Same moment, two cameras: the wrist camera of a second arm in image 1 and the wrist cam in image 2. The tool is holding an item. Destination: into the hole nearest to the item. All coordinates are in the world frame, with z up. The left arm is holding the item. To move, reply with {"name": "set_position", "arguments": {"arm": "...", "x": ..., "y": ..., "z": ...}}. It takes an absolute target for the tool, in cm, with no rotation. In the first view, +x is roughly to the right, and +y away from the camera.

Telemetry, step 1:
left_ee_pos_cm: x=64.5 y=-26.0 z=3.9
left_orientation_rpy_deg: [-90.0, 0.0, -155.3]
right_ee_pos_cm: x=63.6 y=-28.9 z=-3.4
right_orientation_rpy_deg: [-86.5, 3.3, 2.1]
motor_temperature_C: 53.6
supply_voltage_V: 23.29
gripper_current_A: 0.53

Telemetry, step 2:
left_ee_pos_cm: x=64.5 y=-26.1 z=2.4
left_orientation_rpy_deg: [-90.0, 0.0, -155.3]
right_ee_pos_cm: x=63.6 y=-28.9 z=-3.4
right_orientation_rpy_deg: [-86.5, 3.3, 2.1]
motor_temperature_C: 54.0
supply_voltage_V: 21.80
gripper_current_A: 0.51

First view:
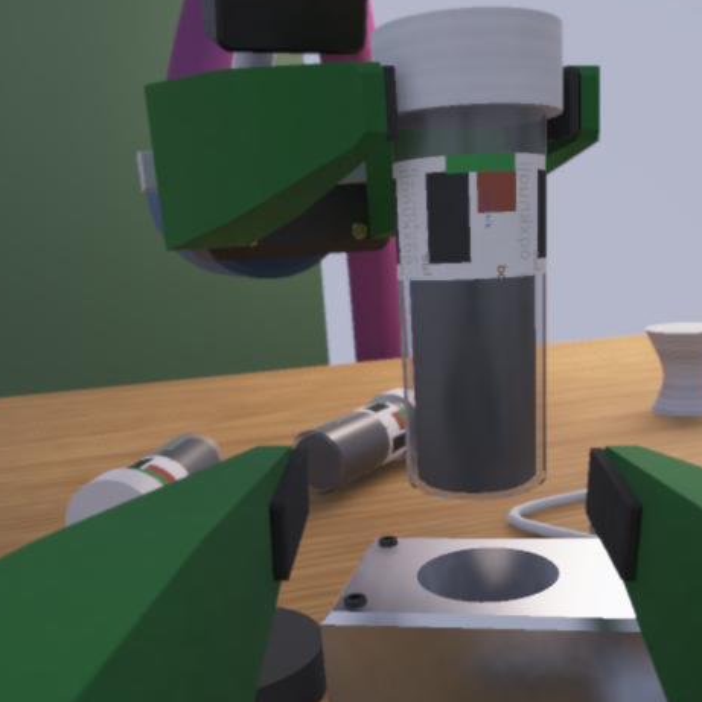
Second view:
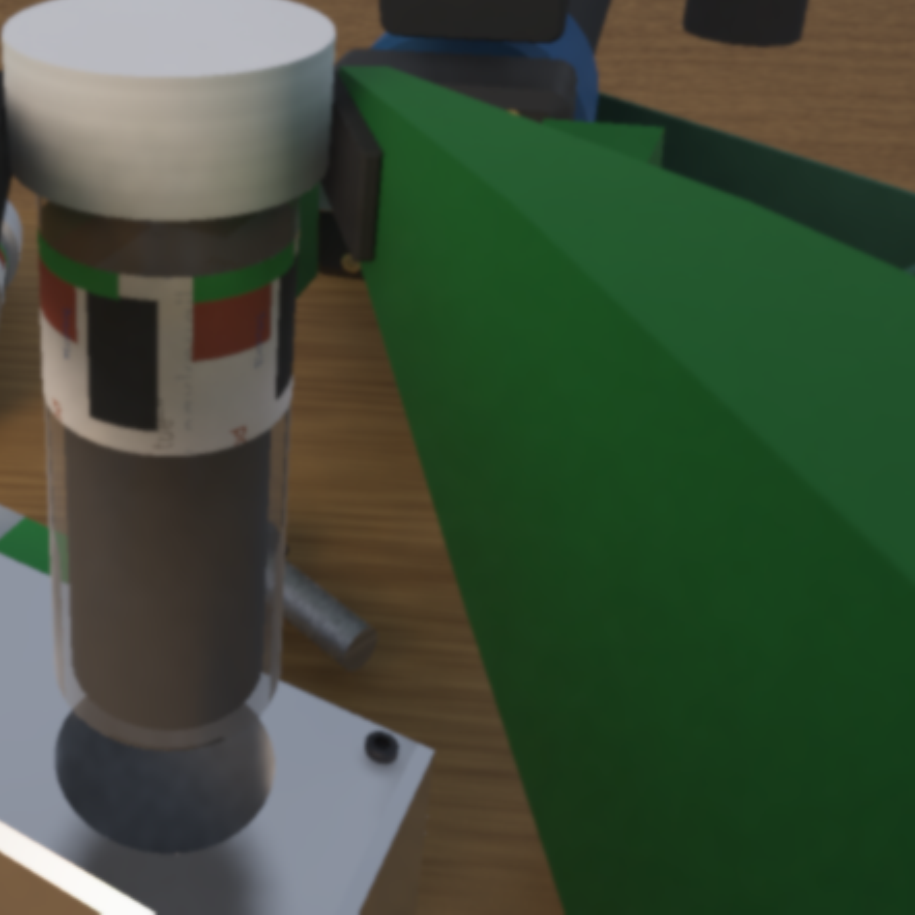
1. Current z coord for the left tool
2.4

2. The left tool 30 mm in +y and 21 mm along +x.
{"name": "set_position", "arguments": {"arm": "left", "x": 66.6, "y": -23.1, "z": 2.4}}

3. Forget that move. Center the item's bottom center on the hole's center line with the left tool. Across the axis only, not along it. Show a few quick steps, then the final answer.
Now at x=64.5 y=-26.1 z=2.4
Move by x=0.1 y=-0.3 z=0.0
x: 64.5 + 0.1 = 64.6
y: -26.1 - 0.3 = -26.4
z: 2.4 + 0.0 = 2.4
Answer: {"name": "set_position", "arguments": {"arm": "left", "x": 64.6, "y": -26.4, "z": 2.4}}

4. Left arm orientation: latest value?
[-90.0, 0.0, -155.3]
